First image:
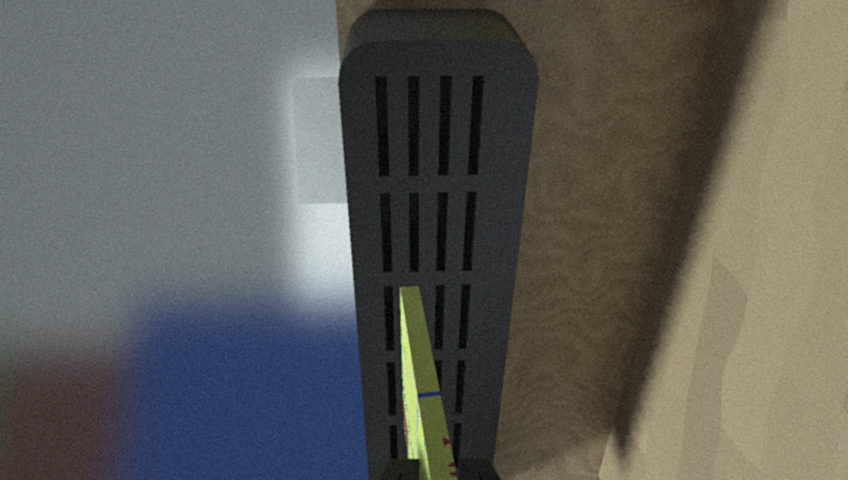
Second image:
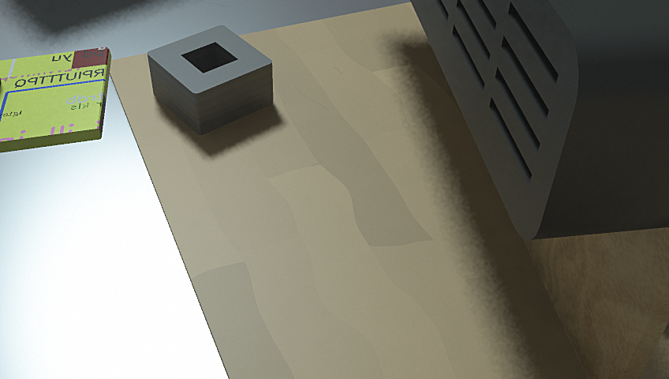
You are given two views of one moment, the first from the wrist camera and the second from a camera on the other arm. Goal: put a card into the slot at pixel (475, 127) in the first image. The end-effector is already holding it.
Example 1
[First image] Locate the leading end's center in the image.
[410, 360]
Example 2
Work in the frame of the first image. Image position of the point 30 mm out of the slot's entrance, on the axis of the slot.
[494, 191]
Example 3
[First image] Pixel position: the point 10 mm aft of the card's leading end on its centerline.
[420, 425]
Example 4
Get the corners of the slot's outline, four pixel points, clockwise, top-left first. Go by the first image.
[472, 75], [484, 75], [478, 174], [467, 175]
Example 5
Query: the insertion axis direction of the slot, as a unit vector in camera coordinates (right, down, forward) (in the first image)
[-0.05, -0.56, 0.83]
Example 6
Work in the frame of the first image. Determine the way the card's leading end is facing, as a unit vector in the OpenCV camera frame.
[-0.13, -0.56, 0.82]
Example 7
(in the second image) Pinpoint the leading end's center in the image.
[105, 89]
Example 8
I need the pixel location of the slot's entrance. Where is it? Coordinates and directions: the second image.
[509, 138]
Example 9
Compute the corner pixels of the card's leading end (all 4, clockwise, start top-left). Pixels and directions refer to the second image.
[108, 46], [111, 56], [101, 139], [98, 128]
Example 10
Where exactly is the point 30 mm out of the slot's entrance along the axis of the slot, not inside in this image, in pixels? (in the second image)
[356, 149]
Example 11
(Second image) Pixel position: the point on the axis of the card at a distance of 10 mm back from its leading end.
[44, 97]
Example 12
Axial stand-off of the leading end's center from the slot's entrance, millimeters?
73 mm
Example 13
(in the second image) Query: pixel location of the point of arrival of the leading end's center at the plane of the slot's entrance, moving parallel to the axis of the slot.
[526, 64]
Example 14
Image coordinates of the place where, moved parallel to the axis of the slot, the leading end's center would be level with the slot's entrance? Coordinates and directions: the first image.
[401, 127]
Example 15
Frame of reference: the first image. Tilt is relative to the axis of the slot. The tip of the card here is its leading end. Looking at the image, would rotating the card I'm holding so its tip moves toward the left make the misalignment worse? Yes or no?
Yes
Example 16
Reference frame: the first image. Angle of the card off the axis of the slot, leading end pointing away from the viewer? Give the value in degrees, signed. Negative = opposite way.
-1.1
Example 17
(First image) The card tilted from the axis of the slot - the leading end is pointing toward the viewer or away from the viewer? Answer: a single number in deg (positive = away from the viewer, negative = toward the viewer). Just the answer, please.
-1.1
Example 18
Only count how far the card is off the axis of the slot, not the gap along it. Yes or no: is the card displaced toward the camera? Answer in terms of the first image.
Yes
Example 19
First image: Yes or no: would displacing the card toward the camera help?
No
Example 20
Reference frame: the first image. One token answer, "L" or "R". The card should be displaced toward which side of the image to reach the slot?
R
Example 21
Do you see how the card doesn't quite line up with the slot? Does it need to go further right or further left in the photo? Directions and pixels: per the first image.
It needs to go further right.
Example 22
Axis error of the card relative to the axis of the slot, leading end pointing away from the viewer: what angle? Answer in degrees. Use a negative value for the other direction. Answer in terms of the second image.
-3.2
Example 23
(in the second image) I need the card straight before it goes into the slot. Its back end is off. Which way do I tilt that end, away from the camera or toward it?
Toward the camera.
